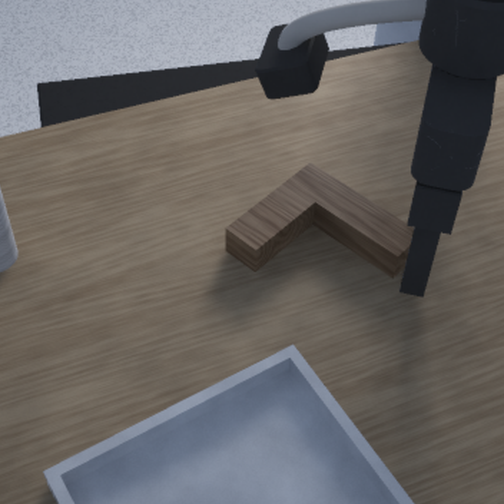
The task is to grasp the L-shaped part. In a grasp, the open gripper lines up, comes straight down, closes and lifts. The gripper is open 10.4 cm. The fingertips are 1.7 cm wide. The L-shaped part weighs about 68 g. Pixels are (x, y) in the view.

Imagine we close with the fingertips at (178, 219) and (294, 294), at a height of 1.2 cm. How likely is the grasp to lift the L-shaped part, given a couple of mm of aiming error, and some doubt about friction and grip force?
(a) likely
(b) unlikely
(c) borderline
c
